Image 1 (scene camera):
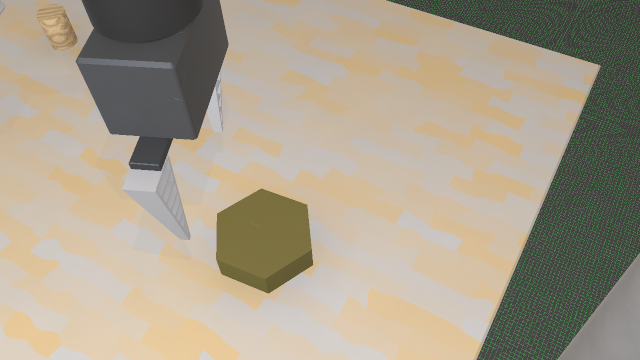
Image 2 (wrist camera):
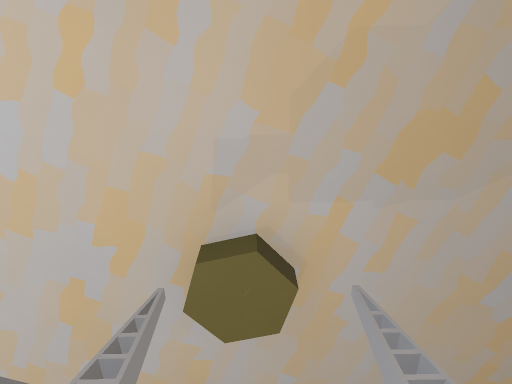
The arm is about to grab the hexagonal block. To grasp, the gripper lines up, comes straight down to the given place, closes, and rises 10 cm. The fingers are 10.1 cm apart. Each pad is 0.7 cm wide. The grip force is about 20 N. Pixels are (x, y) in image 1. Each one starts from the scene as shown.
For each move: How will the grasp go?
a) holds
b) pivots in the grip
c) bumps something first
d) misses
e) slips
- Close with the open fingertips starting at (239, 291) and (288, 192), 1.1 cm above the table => a
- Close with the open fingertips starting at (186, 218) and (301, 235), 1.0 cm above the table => c
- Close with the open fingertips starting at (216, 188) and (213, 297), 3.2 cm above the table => d
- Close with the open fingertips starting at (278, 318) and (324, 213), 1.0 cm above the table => e
